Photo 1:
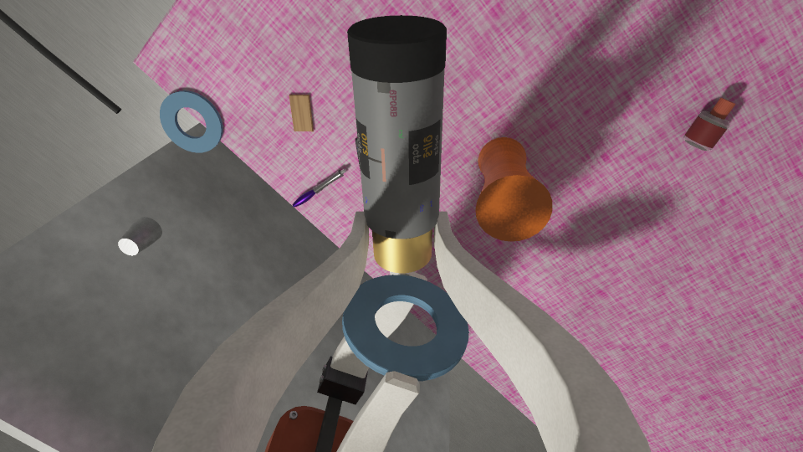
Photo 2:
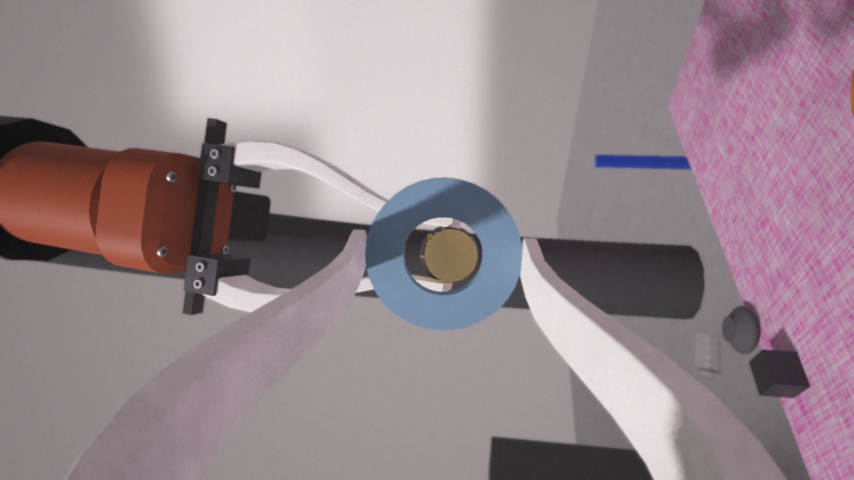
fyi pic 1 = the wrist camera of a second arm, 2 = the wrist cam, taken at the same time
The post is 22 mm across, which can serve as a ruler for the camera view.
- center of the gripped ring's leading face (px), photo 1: (407, 319)
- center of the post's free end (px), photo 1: (402, 253)
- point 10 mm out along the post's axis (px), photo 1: (403, 272)
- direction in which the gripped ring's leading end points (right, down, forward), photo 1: [0.19, -0.78, -0.60]
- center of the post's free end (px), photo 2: (451, 255)
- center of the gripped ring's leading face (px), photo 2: (443, 254)
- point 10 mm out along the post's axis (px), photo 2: (452, 256)
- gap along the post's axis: 32.9 mm
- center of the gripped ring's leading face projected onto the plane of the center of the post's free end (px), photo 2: (440, 251)
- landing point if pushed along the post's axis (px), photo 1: (406, 260)

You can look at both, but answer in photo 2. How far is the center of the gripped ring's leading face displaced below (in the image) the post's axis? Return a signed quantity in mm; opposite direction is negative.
-1.8

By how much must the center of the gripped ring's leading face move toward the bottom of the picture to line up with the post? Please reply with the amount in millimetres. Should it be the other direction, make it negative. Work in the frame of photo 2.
1.8

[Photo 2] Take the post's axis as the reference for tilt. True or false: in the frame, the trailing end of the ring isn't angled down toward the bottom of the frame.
False

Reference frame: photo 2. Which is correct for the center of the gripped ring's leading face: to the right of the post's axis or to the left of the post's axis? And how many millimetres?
left, 4.2 mm

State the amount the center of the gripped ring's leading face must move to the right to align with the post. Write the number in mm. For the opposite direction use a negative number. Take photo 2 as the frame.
4.2

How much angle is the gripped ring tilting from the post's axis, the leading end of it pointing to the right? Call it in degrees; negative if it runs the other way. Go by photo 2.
2.4

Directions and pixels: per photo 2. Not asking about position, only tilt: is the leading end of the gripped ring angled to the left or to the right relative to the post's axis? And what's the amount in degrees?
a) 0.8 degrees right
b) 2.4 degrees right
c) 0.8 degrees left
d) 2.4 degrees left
b

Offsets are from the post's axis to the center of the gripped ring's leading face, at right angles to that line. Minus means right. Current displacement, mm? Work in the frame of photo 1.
-1.2 mm
